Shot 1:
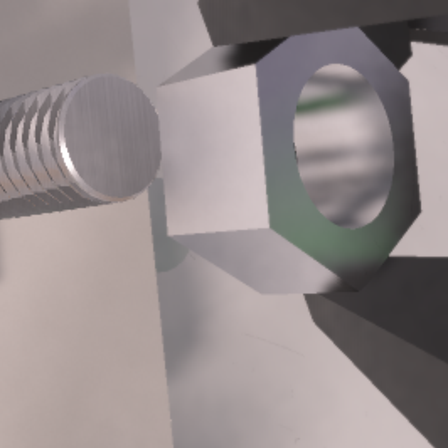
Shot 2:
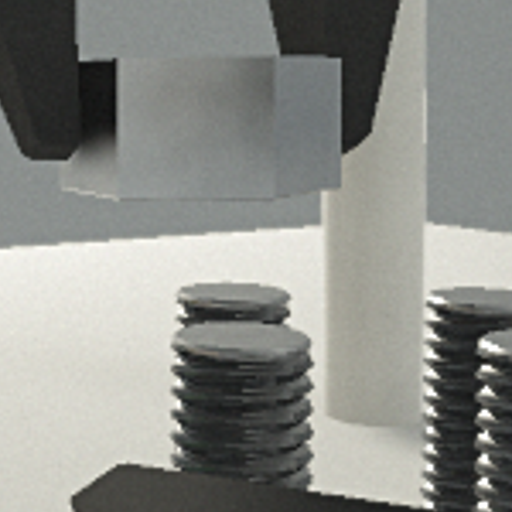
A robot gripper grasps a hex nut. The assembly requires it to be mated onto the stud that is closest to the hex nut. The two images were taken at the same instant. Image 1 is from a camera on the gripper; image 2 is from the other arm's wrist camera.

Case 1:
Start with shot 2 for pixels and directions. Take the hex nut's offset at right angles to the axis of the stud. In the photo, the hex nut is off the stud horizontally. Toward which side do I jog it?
The right side
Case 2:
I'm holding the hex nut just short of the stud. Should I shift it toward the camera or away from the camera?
I should shift it away from the camera.
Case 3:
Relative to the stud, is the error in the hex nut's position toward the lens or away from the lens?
Toward the lens
